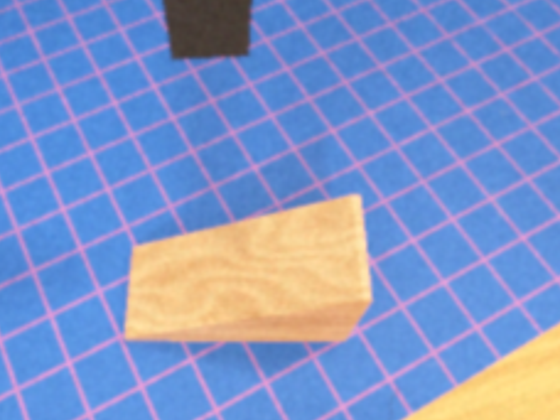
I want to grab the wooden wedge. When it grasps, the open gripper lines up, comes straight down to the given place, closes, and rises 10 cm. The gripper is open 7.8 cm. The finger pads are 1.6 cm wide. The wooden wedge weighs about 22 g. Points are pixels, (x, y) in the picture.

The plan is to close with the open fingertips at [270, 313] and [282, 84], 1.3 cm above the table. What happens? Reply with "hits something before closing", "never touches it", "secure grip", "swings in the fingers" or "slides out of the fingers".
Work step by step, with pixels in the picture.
Way in: a finger hits the wooden wedge at [305, 301].
Answer: hits something before closing
